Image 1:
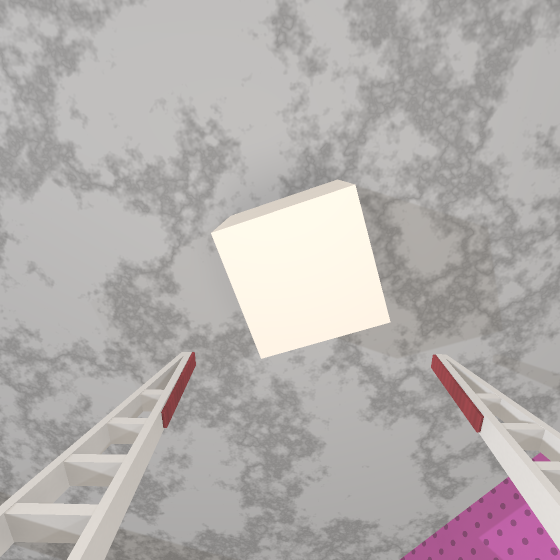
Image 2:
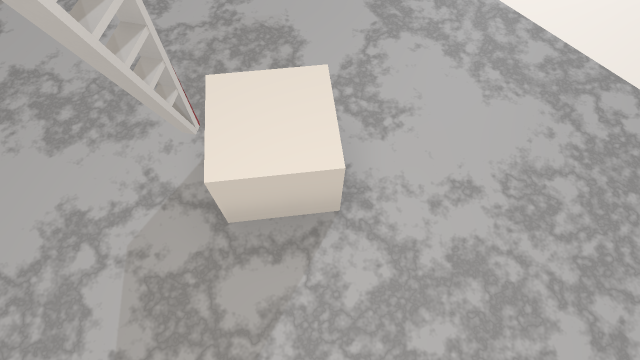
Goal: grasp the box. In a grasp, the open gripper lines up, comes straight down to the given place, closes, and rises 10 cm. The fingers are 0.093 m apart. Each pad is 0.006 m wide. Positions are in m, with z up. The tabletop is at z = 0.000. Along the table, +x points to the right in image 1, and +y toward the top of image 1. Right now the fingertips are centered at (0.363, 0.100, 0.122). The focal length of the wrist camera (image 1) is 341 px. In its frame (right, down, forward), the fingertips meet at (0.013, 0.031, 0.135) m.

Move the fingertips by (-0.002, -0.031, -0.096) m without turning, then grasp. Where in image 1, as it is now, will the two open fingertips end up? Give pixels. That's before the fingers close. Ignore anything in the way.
(232, 323) and (366, 324)

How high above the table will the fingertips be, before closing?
0.026 m

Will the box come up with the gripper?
No.

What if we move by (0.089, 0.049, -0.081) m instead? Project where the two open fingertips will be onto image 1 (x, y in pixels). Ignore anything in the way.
(379, 208) and (545, 208)

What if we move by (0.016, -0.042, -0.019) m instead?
(245, 412) and (437, 414)

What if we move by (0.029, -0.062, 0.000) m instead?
(270, 478) and (478, 481)

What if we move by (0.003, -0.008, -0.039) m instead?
(222, 331) and (404, 333)
